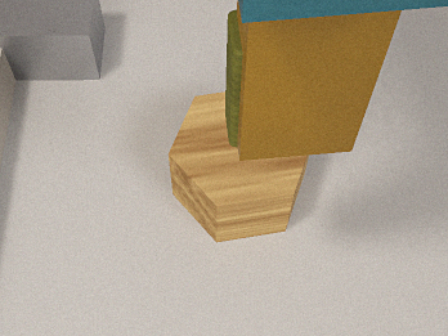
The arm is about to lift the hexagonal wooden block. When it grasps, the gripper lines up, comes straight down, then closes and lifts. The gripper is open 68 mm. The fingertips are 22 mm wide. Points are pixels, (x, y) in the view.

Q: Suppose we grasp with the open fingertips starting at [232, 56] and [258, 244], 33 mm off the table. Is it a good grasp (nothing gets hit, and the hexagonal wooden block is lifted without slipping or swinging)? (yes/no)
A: no
